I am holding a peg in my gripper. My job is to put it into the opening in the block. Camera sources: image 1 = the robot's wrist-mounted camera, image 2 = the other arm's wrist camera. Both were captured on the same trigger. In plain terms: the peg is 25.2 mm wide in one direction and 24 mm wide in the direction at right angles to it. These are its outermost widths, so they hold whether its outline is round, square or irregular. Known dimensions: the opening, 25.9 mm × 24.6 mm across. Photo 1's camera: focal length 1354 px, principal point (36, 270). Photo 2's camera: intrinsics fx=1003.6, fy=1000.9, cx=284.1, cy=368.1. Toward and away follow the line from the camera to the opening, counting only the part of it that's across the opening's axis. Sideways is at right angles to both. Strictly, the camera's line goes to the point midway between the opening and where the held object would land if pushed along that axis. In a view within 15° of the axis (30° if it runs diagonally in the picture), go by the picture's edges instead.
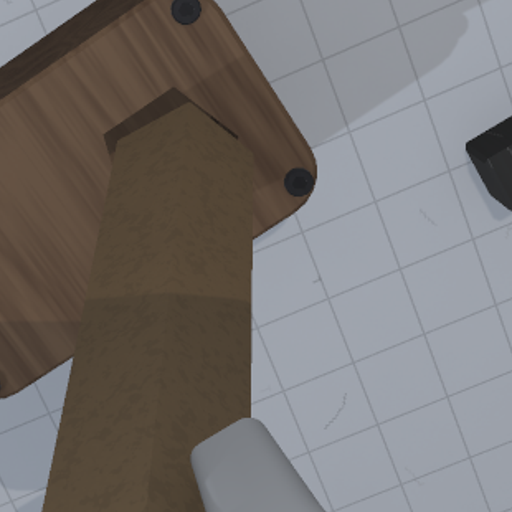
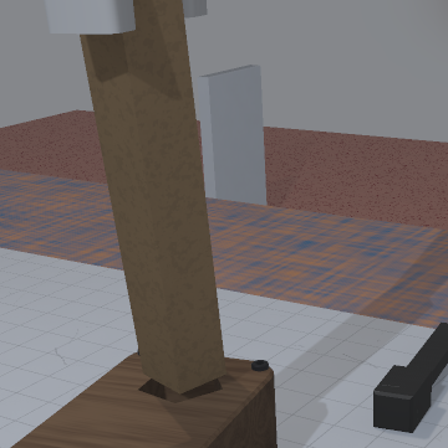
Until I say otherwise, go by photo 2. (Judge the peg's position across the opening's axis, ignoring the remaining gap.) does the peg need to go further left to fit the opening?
yes

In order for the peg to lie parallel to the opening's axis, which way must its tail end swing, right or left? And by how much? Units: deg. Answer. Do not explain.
right, 3°

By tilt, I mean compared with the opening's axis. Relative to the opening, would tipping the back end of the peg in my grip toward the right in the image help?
Yes

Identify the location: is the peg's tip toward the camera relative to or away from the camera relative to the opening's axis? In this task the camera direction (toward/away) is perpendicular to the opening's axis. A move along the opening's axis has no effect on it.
away

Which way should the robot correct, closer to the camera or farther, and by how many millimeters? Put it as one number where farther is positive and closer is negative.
-0.8 mm

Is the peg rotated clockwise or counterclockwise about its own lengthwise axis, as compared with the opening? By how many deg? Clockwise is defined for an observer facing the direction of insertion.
clockwise, 1°

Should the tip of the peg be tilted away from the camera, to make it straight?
No

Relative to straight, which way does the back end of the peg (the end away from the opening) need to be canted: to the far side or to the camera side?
Far side
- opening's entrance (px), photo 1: (169, 157)
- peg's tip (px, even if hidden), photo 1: (183, 163)
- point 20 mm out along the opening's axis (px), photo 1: (183, 184)
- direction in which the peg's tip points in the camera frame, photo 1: [0.14, -0.52, 0.85]
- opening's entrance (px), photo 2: (182, 383)
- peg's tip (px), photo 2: (187, 368)
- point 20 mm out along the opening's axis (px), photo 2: (177, 322)
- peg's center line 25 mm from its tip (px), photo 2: (177, 301)
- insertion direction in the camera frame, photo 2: [0.04, 0.91, 0.41]
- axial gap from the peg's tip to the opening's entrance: 4.6 mm
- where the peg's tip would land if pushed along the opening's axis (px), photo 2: (188, 381)
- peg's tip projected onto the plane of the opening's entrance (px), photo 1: (180, 157)
